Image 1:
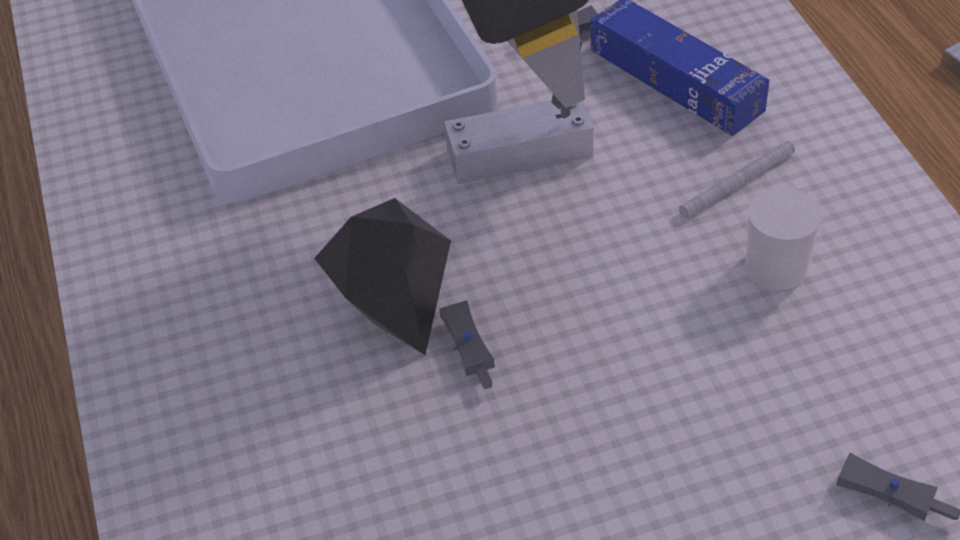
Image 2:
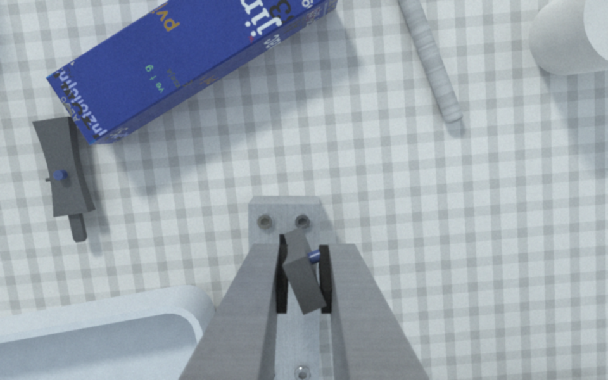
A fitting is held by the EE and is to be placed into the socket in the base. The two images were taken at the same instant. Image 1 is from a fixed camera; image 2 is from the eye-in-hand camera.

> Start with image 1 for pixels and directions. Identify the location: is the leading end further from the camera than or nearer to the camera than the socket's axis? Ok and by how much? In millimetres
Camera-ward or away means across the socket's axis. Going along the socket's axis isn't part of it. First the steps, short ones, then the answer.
Image 1: leading end at (565, 116), socket at (560, 115)
Image 2: leading end at (299, 241), socket at (283, 240)
Let g be the gap along the axis, d the offset away from image 1's camera, and s the offset to the right in image 1
s ≈ 2.1 mm
In image 1 it looks -0.4 mm out along the axis: 0.74 g + 0.67 d = -0.4
In image 2 it looks 5.0 mm across the axis (right is positive): -1.0 d + 0.07 s = 5.0
Solving: g = 3.9 mm, d = -4.9 mm
So: Nearer, 4.9 mm
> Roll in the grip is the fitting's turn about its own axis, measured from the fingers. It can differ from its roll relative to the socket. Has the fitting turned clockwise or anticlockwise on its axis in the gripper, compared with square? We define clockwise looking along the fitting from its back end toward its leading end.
Anticlockwise
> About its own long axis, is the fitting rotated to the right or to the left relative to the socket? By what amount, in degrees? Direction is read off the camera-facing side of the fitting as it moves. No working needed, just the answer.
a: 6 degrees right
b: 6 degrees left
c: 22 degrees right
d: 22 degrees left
c
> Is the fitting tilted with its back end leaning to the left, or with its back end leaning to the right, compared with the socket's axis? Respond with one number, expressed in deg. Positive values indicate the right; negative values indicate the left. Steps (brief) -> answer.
Leading end at (565, 116)
10 mm back along its center line: (565, 100)
If it were straight, that would be at (565, 99)
The difference has a component of 0.7 px to the right
At about 2.32 px/mm, that's 0.7 / 2.32 = 0.3 mm
Its back end leans asin(0.3 / 10) = 2° that way, so its leading end points to the left
So: 2
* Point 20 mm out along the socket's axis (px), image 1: (559, 81)
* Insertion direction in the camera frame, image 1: [0.06, 0.66, 0.75]
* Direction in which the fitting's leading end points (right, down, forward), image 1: [0.03, 0.64, 0.77]
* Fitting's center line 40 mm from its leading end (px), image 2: (304, 282)
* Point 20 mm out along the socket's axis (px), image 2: (280, 259)
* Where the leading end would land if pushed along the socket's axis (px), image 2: (299, 238)
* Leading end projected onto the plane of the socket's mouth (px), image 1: (565, 123)
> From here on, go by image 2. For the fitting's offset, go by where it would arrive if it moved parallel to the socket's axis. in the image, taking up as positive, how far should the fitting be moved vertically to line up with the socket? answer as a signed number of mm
-0.9 mm
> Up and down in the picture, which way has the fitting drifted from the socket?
Up
